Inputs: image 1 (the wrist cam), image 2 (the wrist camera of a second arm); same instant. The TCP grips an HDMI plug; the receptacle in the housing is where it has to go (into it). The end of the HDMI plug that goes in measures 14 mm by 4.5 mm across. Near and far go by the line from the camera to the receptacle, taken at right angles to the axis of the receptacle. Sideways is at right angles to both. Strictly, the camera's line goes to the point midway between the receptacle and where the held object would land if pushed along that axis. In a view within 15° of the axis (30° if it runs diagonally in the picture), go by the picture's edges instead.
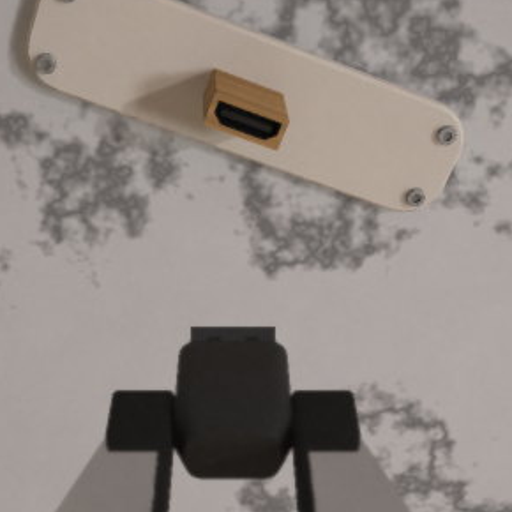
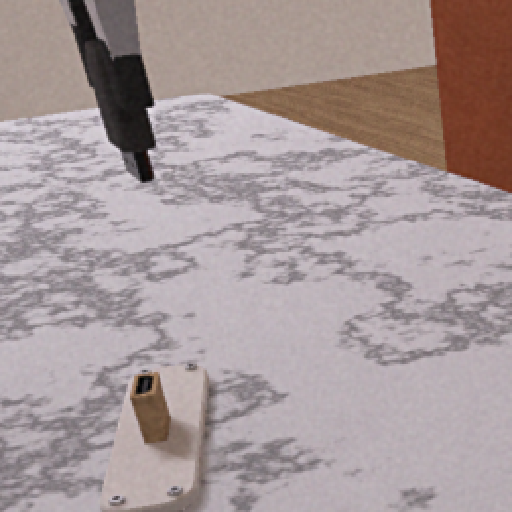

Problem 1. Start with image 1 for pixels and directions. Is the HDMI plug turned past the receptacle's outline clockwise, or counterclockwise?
counterclockwise
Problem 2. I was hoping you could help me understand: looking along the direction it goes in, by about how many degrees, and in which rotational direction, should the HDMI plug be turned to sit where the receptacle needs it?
21.0° clockwise
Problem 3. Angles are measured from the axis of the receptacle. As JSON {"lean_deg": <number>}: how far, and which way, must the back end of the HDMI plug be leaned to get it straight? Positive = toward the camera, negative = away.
{"lean_deg": -1.6}
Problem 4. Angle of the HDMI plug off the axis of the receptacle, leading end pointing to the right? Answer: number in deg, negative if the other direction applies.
1.9
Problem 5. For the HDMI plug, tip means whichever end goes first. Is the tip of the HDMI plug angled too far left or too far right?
Too far right
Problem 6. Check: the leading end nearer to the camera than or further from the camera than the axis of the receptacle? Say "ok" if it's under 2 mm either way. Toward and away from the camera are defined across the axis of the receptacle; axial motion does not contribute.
Further
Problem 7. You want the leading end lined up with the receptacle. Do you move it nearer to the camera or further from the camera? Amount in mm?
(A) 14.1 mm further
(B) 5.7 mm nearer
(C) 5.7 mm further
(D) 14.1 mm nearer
D
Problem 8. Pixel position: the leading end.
[233, 337]
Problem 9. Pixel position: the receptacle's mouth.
[246, 122]
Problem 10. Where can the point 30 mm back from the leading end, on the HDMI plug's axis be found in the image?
[233, 437]
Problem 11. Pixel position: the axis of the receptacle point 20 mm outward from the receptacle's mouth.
[251, 157]
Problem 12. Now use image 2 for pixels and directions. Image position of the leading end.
[141, 176]
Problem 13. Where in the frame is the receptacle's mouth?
[144, 384]
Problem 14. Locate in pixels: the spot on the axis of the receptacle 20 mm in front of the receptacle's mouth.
[126, 326]
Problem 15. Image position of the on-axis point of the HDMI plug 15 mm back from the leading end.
[126, 122]
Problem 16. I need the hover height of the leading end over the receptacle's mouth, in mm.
64.2 mm
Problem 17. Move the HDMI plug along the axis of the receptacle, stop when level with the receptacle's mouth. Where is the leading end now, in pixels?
[195, 377]
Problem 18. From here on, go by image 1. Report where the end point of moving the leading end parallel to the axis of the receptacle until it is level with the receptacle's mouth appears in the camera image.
[222, 188]
